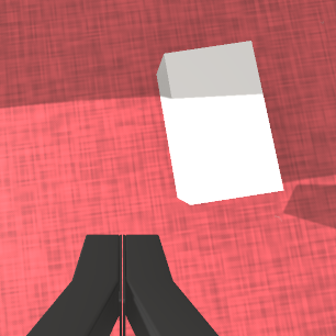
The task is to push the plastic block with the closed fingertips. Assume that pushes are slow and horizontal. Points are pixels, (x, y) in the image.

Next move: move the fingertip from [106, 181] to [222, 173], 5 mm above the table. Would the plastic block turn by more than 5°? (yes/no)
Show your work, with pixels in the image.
In the image, it goes mostly right.
The center of mass is at [211, 124]. Projected to the push's height, it's at [205, 127].
The push's line passes below the center of mass.
Pushing right, below the center of mass, turns it counterclockwise.
Answer: yes
